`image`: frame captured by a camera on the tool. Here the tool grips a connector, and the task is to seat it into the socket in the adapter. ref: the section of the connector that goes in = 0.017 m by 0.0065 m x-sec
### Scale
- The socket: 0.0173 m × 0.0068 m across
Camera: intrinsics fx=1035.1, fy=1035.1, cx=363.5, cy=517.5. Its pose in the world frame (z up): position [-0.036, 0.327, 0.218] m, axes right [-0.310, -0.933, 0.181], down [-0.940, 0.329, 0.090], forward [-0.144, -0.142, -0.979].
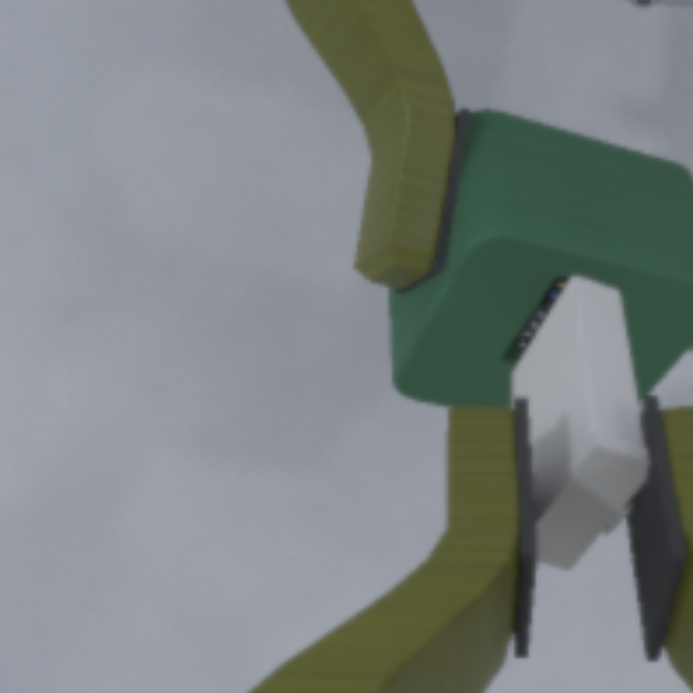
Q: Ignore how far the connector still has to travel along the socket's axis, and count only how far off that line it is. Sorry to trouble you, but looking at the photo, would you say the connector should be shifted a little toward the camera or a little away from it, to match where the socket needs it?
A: away
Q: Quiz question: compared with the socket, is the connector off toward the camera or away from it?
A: Toward it
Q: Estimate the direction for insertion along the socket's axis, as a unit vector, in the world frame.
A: [0.72, -0.34, -0.61]
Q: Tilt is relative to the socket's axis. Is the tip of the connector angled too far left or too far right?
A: Too far right
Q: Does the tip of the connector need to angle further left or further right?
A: Further left
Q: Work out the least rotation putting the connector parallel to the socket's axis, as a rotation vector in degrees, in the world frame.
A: [0, -9, 5]
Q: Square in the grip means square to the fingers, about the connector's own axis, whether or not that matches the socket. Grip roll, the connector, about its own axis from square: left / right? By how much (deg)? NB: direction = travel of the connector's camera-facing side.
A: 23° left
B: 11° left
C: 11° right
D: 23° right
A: D
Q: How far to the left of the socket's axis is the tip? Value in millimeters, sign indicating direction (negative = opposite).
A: -1.6
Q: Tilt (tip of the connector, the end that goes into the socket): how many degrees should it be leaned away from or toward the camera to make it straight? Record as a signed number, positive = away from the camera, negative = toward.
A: -10°
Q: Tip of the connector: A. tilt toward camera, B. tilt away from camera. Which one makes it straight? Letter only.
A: A
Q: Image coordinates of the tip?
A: (563, 334)
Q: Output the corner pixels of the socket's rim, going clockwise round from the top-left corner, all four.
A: (556, 274), (603, 286), (542, 370), (499, 360)
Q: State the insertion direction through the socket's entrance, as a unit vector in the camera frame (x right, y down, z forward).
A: [-0.02, -0.84, 0.54]
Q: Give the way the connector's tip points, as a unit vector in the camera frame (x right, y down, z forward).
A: [0.06, -0.75, 0.66]
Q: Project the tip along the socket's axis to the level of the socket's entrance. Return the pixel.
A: (555, 282)
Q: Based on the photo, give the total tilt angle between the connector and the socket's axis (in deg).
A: 10
